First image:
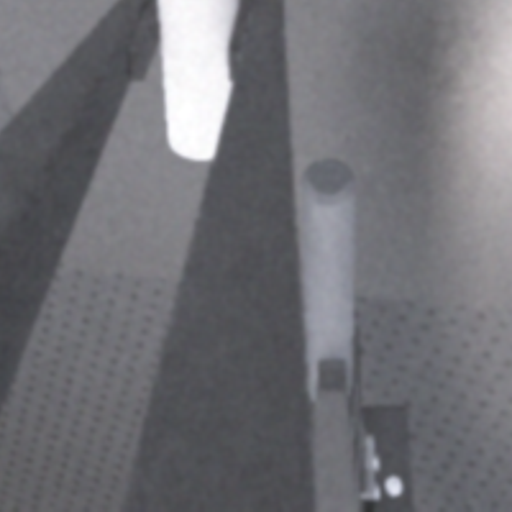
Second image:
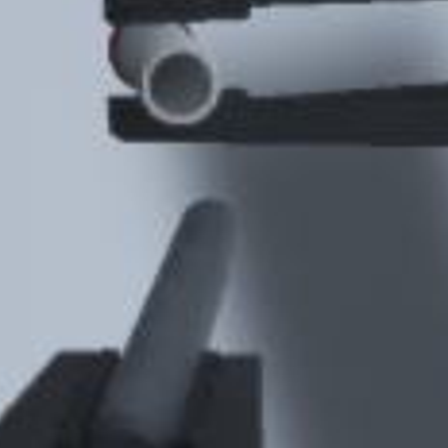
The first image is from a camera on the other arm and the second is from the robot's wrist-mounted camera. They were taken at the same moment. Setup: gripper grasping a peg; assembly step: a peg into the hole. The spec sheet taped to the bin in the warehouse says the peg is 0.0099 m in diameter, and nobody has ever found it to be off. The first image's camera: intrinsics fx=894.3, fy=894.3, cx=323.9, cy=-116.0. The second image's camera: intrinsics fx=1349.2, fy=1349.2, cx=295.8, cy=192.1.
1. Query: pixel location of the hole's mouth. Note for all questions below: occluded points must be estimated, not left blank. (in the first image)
(206, 137)
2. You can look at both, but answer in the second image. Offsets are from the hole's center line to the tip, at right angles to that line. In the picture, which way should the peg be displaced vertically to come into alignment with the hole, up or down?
Up
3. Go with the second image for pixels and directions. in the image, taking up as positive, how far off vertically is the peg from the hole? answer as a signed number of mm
-21.9 mm
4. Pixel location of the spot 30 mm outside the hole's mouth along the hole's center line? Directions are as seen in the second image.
(215, 127)
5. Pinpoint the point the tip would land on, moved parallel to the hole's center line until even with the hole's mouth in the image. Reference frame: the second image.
(204, 215)
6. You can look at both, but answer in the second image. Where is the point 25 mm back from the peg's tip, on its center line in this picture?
(192, 278)
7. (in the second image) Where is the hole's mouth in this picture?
(180, 84)
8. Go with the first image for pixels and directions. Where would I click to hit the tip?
(328, 177)
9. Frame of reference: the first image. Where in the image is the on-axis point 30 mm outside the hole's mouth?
(214, 269)
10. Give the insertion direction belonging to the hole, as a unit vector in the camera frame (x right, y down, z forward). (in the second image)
[-0.24, -0.27, 0.93]
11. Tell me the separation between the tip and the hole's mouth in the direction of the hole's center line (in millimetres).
6.0
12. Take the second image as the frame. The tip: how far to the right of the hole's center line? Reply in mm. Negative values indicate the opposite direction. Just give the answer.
3.4
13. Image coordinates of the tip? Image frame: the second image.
(211, 225)
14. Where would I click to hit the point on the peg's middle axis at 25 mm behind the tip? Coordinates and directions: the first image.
(329, 255)
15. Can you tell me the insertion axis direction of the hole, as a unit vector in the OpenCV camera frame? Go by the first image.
[-0.01, -0.94, -0.34]
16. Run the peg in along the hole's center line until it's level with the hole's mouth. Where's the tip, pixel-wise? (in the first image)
(328, 149)
